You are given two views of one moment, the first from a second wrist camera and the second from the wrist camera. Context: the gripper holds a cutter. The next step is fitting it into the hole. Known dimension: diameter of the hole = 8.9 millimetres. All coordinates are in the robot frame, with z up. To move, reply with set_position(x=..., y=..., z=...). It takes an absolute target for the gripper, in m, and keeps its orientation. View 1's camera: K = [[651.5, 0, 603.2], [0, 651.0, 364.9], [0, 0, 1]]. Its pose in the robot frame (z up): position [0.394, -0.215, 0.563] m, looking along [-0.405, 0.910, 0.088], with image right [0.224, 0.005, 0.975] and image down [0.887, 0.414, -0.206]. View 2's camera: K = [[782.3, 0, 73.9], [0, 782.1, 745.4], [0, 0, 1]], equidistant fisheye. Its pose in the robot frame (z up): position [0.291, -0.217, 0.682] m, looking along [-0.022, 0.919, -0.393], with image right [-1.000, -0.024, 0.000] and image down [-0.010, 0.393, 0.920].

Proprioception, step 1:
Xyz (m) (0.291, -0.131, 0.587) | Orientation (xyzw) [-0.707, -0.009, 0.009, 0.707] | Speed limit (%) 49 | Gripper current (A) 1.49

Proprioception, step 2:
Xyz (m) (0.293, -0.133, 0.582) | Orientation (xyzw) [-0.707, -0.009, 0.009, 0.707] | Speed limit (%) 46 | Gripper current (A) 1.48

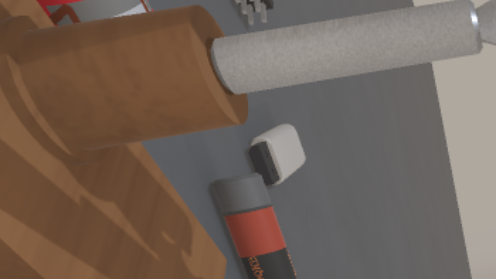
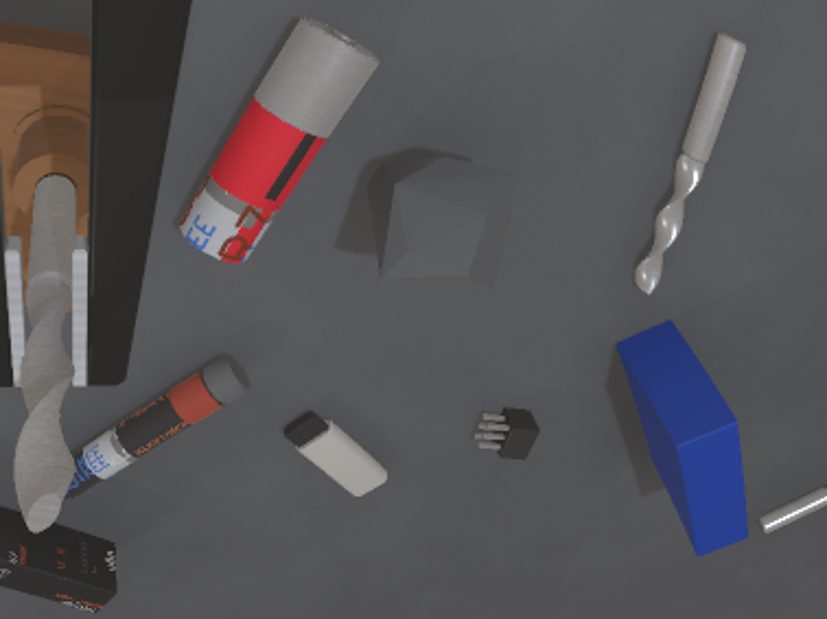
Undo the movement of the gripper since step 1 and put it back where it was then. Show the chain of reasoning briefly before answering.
Now at (0.293, -0.133, 0.582)
Move by (-0.002, 0.002, 0.005)
x: 0.293 - 0.002 = 0.291
y: -0.133 + 0.002 = -0.131
z: 0.582 + 0.005 = 0.587
Answer: set_position(x=0.291, y=-0.131, z=0.587)
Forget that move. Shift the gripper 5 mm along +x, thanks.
set_position(x=0.298, y=-0.133, z=0.582)
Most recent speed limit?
46%
